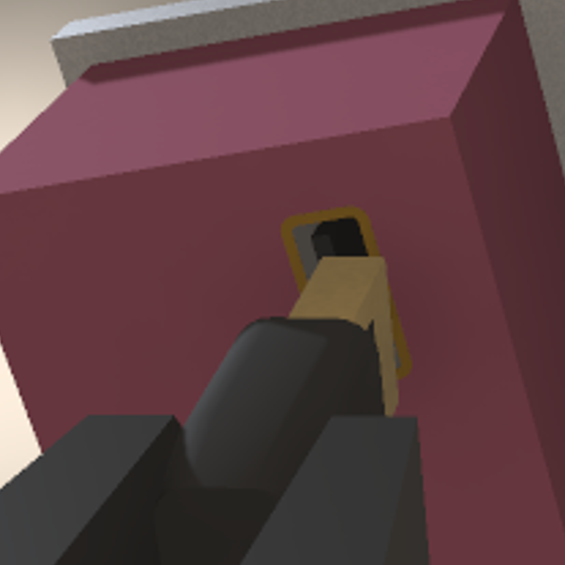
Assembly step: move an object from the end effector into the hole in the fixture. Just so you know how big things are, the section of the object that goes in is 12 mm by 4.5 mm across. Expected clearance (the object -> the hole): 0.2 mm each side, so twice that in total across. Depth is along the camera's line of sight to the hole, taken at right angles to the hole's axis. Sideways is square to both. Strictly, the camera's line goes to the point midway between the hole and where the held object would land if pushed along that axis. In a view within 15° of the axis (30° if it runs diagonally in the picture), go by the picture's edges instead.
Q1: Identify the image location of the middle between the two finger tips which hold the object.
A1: (267, 491)
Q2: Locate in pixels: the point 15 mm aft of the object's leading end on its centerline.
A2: (305, 442)
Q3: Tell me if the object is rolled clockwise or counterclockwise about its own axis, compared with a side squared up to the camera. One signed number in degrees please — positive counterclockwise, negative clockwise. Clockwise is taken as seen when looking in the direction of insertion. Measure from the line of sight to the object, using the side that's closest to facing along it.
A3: 28
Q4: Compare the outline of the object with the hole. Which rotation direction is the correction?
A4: Counterclockwise
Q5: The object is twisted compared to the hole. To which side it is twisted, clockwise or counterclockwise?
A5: Clockwise
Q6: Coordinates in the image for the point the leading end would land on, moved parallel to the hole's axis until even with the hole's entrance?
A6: (365, 321)
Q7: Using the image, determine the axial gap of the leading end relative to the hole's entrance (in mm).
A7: 1.3 mm
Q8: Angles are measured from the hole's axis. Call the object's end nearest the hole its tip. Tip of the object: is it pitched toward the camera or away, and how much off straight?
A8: Toward, 2°
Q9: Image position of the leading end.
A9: (361, 329)
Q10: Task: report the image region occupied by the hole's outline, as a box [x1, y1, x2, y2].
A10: [290, 215, 402, 378]
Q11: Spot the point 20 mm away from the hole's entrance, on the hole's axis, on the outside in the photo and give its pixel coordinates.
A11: (272, 438)
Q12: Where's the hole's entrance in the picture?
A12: (347, 298)
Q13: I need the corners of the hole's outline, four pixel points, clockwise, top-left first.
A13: (290, 226), (356, 215), (402, 368), (338, 378)
